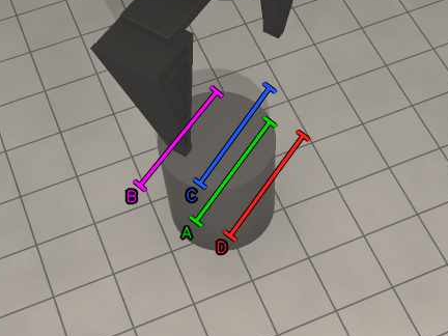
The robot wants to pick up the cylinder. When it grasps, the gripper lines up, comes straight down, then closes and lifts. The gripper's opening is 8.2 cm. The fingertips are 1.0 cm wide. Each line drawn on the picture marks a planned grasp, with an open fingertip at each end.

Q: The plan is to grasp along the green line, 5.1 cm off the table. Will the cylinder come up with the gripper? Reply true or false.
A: true
